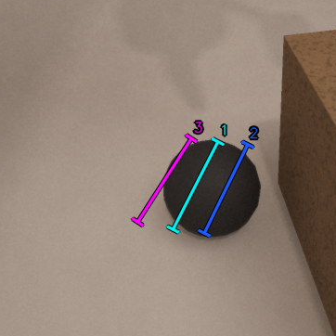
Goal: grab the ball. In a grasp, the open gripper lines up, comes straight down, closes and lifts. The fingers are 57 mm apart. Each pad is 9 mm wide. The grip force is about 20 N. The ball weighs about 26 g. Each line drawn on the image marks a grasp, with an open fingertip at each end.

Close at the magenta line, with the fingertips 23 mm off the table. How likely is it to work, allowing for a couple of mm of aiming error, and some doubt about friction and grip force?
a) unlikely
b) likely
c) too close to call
a
